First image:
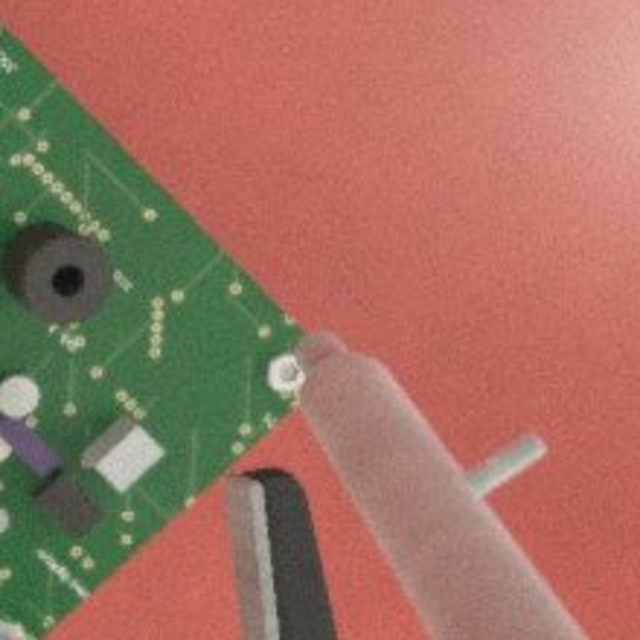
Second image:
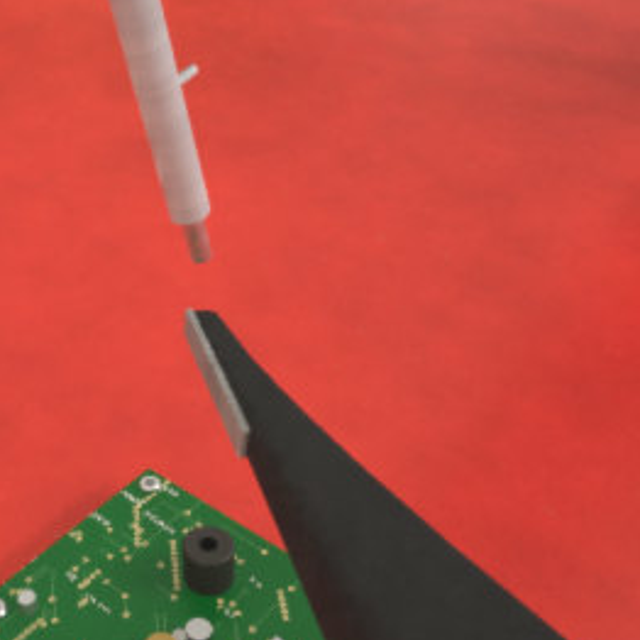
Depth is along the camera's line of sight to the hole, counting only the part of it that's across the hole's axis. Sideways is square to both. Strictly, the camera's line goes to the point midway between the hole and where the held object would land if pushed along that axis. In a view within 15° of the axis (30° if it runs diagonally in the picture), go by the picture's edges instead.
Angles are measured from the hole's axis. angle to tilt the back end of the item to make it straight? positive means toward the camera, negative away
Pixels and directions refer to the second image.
-7°
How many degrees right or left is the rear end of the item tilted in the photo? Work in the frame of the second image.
11° left.
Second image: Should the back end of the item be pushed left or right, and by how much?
Right, 11°
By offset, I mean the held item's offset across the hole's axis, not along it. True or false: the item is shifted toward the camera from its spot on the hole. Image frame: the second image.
False
